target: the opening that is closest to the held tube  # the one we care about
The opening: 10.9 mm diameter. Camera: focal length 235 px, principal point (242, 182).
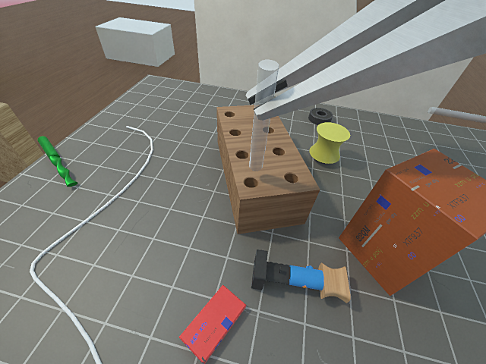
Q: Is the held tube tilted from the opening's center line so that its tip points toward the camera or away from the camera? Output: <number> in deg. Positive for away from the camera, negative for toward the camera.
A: 8

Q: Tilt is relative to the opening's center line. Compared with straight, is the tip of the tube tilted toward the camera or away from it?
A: The tip is tilted 8° away from the camera.

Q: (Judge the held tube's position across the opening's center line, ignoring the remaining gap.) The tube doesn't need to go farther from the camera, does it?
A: No, it doesn't.

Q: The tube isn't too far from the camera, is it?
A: Yes, it is.
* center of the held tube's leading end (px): (255, 166)
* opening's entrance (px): (251, 182)
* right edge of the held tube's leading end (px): (261, 167)
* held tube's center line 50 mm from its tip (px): (262, 112)
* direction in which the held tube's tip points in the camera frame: [-0.04, 0.58, 0.81]
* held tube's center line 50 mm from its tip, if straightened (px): (263, 105)
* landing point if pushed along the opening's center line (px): (254, 176)
